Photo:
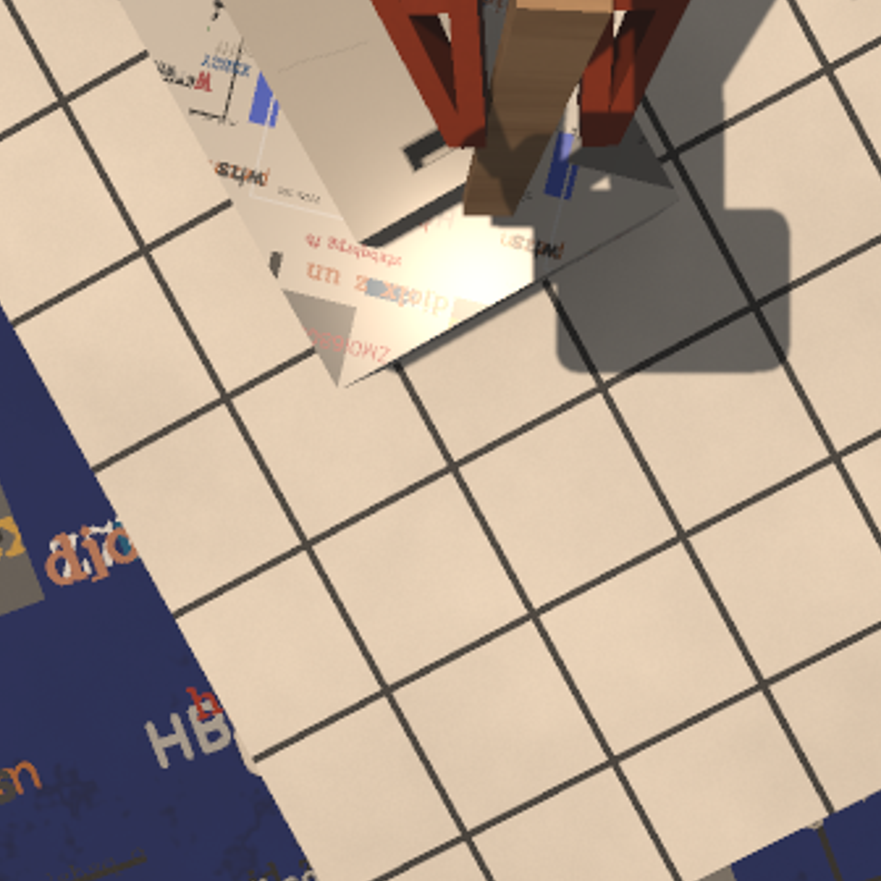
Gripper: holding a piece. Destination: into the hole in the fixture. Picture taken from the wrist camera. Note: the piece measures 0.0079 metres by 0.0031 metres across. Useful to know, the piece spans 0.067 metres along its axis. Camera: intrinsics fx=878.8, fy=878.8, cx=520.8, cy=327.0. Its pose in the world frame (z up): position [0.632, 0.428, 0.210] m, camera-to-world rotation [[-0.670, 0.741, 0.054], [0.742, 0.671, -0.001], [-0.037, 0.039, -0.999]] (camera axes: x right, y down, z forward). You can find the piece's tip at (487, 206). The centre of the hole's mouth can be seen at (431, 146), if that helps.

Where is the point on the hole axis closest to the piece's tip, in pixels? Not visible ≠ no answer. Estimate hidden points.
(423, 135)
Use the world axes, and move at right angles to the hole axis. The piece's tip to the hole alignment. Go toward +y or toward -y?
-y
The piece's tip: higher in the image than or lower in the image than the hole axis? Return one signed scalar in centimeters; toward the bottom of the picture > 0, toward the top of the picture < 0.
+1.11
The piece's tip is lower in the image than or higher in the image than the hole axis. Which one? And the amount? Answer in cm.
Lower, 1.11 cm
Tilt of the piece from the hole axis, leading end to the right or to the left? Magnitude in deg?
Left, 9.6°
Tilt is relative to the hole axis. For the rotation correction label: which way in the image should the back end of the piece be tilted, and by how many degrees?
Left, 9.6°
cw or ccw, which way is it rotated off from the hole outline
cw
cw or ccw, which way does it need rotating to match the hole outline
ccw
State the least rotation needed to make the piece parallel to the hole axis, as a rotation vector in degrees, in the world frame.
[1, 14, 0]
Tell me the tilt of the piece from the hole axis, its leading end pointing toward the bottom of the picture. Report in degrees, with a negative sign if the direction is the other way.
+9.5
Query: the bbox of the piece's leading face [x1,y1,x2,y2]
[462, 196, 512, 216]
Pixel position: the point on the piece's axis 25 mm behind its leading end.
(505, 156)
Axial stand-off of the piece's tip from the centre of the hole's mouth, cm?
Can't tell exactly from nearly end-on: roughly 0.00 to 1.40 cm. A side view would settle it.
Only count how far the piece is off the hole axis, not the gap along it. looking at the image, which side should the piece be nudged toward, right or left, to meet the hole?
left
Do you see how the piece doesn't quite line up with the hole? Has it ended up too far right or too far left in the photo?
It's ended up too far right.
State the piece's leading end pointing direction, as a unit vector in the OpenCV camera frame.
[-0.13, 0.13, 0.98]
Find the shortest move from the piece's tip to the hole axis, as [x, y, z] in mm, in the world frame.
[-1.5, -14.9, 0.0]
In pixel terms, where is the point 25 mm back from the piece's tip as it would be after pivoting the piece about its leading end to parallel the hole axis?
(473, 187)
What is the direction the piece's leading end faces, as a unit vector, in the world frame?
[0.23, -0.01, -0.97]
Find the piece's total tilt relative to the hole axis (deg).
13.6°
